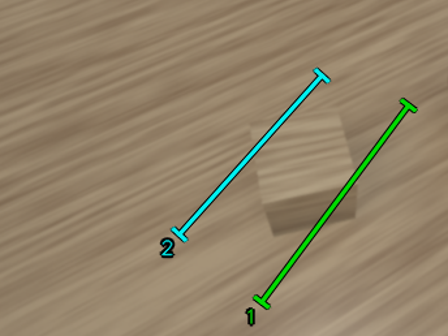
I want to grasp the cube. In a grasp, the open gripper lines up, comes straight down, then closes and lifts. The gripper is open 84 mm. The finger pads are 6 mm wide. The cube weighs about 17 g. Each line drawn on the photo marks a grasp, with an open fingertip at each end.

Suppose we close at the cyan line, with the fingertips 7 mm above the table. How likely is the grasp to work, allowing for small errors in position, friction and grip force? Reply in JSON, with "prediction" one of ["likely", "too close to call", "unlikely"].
{"prediction": "unlikely"}
